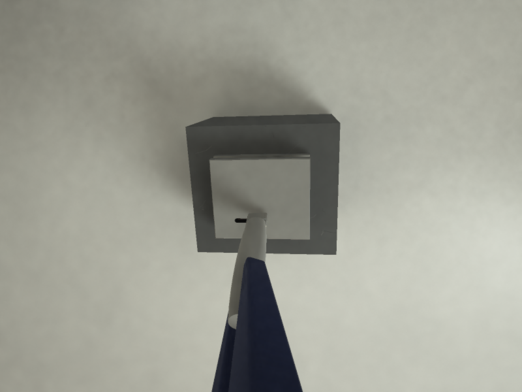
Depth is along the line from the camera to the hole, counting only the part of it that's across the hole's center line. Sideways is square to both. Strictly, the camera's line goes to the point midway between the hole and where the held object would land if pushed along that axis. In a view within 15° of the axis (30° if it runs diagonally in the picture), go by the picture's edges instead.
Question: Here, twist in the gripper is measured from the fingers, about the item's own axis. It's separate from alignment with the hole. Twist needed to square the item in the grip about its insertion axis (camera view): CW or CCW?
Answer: CW
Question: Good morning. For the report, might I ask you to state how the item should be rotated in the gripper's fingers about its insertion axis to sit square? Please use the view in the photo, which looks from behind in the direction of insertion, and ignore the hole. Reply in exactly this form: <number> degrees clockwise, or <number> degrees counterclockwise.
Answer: 25 degrees clockwise
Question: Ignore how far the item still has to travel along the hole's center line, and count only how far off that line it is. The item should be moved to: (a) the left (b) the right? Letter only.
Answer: a
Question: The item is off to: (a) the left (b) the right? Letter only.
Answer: b
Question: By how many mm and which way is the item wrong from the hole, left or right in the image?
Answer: 5 mm right
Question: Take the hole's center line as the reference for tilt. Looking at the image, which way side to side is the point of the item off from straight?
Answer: Left
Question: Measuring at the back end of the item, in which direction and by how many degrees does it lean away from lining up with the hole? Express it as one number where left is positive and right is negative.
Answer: -6°
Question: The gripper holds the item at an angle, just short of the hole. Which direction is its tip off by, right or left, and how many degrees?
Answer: Left, 6 degrees
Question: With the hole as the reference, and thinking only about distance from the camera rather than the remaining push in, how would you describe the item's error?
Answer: Closer to the camera than the target
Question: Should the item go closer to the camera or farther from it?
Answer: Farther
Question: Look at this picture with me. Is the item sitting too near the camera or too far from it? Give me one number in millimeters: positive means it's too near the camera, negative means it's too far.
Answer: +7 mm
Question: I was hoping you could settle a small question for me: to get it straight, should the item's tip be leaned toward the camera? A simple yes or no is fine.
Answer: No
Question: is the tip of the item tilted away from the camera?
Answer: no
